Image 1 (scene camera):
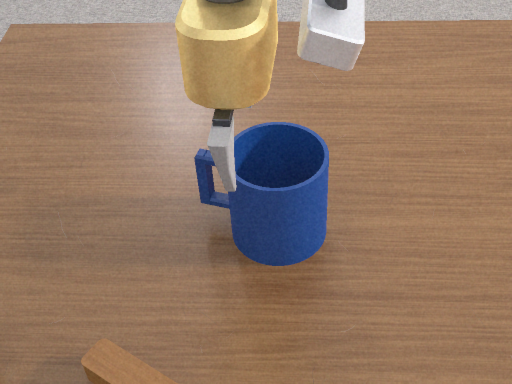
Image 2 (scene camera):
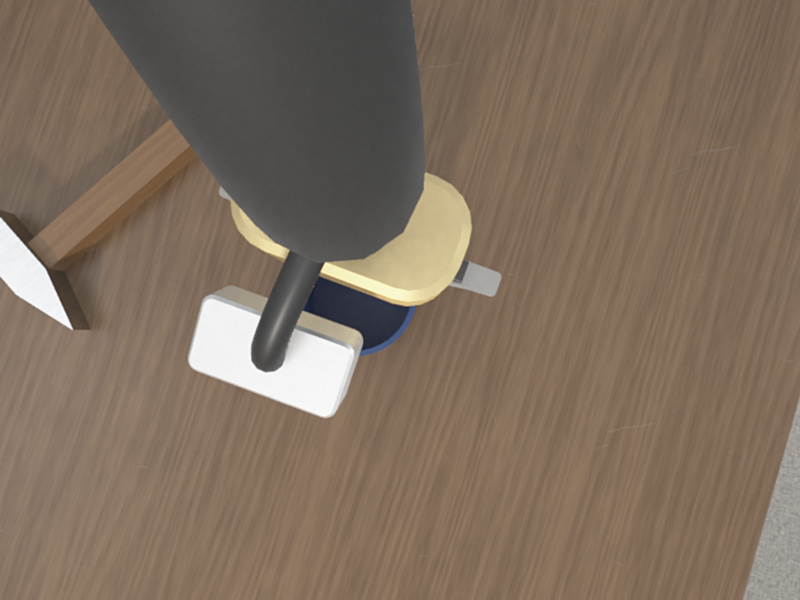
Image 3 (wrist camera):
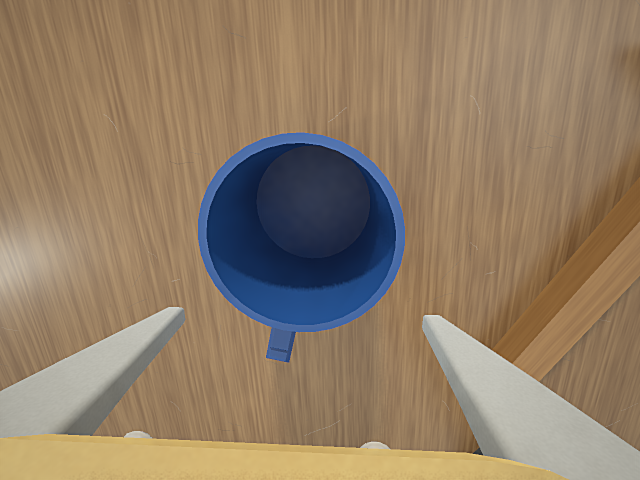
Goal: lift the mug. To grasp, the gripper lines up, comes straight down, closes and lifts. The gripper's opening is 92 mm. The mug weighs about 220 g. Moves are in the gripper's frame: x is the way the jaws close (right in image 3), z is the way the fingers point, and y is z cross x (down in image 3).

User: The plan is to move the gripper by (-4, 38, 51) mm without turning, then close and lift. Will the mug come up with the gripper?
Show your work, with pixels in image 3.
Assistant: Open fingertips: (226, 325) and (383, 330)
Their height above the table: 45 mm
Way in: clear.
The fingers overlap it by 29 mm from their tips.
Width at the pads: 12 mm
Once gripped, the pads press on it head-on.
Weight: about 220 g
Center of mass: (307, 225), 61 mm horizontally from the middle of where it's gripped
The pads can hold that.
Answer: Yes

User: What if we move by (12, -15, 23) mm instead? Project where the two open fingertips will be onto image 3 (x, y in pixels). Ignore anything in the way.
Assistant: (231, 259) and (439, 264)

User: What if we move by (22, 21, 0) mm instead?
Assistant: (242, 360) and (471, 368)

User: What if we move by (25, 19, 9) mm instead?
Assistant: (256, 343) and (470, 350)

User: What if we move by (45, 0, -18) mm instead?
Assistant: (292, 347) and (581, 357)

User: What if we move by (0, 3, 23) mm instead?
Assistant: (208, 293) and (407, 299)

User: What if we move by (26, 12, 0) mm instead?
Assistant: (253, 342) and (487, 350)

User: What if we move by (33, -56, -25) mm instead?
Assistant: (241, 176) and (617, 182)
